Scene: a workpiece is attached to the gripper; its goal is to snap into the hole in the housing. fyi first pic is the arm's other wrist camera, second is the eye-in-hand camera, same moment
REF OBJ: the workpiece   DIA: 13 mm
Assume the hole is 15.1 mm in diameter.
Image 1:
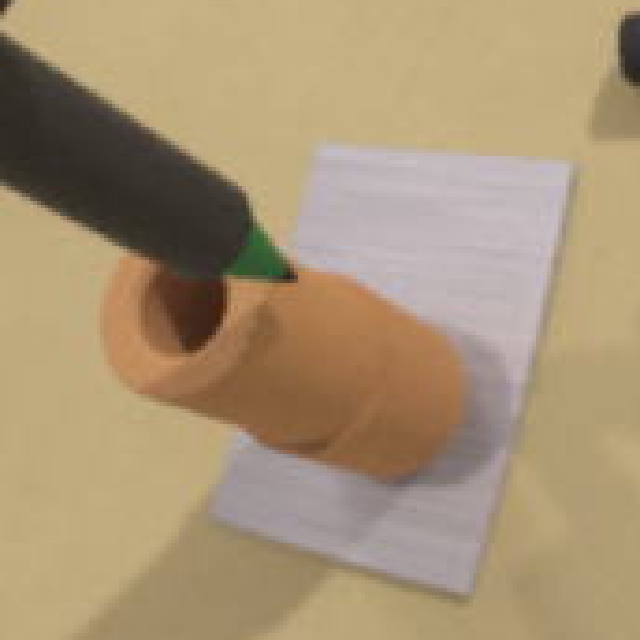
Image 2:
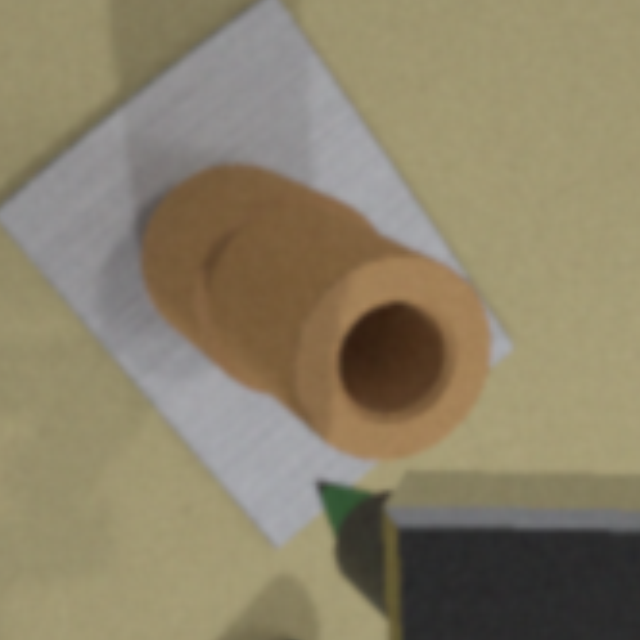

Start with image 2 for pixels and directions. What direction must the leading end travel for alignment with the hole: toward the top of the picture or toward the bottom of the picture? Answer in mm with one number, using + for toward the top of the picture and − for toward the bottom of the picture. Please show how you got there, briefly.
Leading end at (319, 484), hole at (395, 360)
Gap along the axis ≈ 0.2 mm
Pushed straight in, it lands at (319, 483)
Its miss has a component of 107.6 px toward the bottom of the picture
Scale that way ≈ 7.3 px/mm
Offset = 107.6 / 7.3 = 14.7 mm
=> 14.7
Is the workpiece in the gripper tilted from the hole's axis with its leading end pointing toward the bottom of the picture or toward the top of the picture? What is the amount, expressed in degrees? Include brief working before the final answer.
Leading end at (319, 484)
10 mm back along its center line: (348, 509)
If it were straight, that would be at (346, 509)
The difference has a component of 0.0 px toward the bottom of the picture
At about 7.45 px/mm, that's 0.0 / 7.45 = 0.0 mm
Its tail end leans asin(0.0 / 10) = 0° that way
=> 0°
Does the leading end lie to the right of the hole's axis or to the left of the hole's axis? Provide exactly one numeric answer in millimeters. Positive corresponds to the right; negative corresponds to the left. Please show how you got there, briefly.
Leading end at (319, 484), hole at (395, 360)
Gap along the axis ≈ 0.2 mm
Pushed straight in, it lands at (319, 483)
Its miss has a component of 84.9 px to the left
Scale that way ≈ 7.37 px/mm
Offset = 84.9 / 7.37 = 11.5 mm
=> -11.5
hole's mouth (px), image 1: (177, 304)
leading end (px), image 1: (293, 278)
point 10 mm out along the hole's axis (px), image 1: (137, 286)
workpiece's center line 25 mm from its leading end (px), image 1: (190, 220)
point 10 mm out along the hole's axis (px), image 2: (426, 380)
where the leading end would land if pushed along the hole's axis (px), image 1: (294, 279)
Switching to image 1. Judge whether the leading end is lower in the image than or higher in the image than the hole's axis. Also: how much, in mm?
higher, 10.3 mm
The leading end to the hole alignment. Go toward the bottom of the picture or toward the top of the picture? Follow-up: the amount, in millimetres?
down, 10.3 mm
